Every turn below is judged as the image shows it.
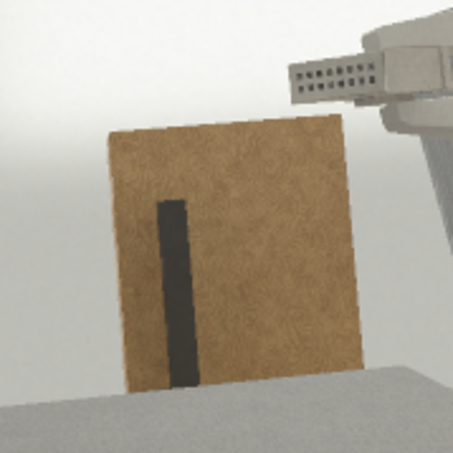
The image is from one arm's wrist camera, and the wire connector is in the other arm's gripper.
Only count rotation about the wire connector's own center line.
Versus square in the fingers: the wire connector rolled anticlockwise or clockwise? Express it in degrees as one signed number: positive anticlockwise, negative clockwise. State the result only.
-11
